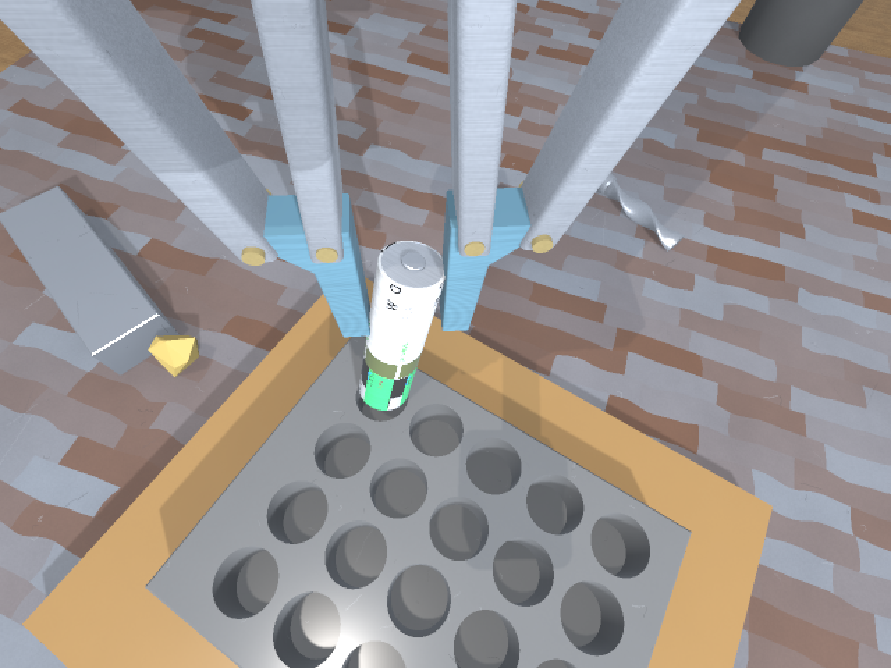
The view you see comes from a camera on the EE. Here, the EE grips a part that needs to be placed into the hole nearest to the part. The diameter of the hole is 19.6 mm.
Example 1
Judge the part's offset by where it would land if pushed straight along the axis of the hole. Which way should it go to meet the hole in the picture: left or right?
Left

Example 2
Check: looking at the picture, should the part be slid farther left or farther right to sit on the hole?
Farther left

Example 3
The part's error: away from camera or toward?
Away from the camera.

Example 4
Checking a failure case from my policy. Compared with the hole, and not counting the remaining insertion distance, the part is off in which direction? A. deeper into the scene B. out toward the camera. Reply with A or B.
A

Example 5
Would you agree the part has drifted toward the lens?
No

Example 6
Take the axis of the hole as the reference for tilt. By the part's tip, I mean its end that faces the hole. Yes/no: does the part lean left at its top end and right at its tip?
no

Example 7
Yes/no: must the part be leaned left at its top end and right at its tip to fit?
yes

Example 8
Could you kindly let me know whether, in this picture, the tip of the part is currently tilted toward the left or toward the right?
The tip is tilted toward the left.

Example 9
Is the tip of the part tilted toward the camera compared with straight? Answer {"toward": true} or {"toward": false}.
{"toward": true}

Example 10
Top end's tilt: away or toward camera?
away
